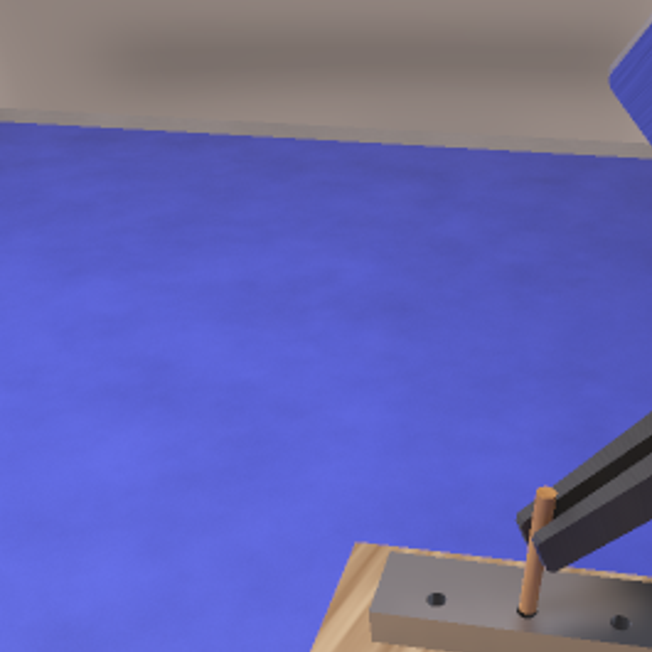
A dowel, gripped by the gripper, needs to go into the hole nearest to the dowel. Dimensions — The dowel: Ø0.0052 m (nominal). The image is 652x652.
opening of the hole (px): [527, 611]
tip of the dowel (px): [527, 607]
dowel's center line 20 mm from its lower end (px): [536, 557]
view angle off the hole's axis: 44°
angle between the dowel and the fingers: 66°
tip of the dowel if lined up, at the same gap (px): [527, 608]
